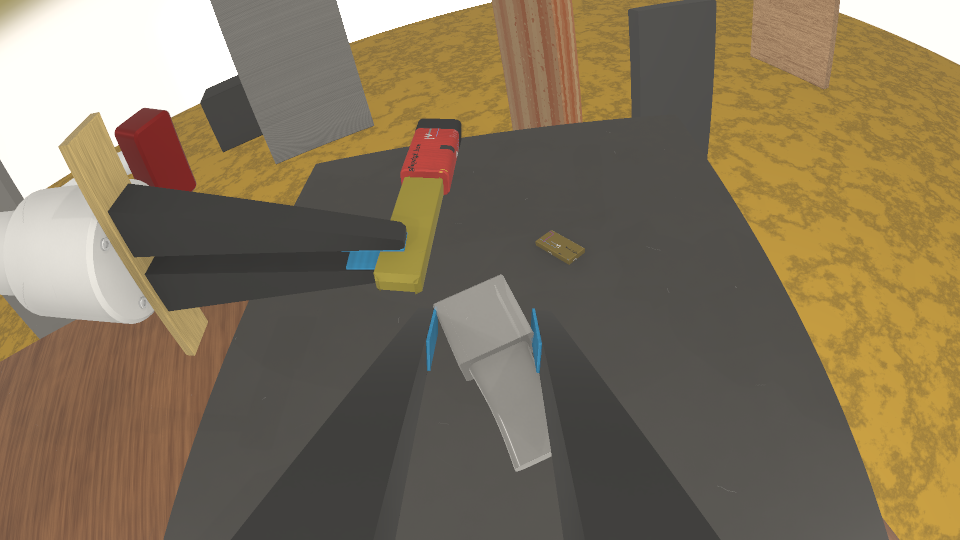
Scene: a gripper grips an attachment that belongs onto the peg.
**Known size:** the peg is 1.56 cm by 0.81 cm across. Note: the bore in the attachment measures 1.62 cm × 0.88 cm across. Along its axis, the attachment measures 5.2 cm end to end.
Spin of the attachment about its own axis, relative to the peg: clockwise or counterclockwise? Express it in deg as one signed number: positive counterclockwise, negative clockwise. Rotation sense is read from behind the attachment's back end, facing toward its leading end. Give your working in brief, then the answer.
Across its leading end, its midline runs from (437,315) to (504,285)
Matched to the peg, that would run from (436,311) to (504,288)
So it's rolled about 10° counterclockwise
Answer: +10
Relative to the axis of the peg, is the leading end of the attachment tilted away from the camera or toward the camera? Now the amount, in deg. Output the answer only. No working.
3° toward
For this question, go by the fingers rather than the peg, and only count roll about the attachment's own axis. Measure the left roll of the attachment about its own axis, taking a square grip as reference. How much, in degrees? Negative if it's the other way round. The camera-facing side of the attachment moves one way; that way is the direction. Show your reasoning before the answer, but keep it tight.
Across its leading end, its midline runs from (437,315) to (504,285)
Square in the fingers, that would run from (436,312) to (504,288)
So it's rolled about 9° left
Answer: +9
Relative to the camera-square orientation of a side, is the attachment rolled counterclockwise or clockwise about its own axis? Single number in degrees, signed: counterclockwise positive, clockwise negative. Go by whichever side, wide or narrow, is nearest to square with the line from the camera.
-3
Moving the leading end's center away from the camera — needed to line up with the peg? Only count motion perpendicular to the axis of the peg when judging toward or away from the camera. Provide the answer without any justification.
yes
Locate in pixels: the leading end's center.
(471,300)
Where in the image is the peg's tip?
(396,286)
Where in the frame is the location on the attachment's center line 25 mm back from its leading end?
(505,370)
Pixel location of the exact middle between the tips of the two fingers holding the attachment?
(484,321)
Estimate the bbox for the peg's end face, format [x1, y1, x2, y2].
[374, 278, 419, 294]
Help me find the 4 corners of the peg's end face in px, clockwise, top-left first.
(374,278), (417,281), (419,294), (377,291)
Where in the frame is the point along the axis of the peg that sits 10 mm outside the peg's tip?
(390,310)
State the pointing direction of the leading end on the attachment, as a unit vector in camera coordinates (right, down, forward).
[-0.39, -0.76, 0.51]
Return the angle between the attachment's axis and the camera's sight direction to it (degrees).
61
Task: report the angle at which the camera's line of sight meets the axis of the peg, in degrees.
51
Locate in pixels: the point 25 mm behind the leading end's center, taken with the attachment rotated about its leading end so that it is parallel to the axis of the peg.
(462,370)
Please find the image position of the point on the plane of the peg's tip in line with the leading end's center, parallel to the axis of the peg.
(473,284)
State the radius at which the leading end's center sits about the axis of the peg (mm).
25.0
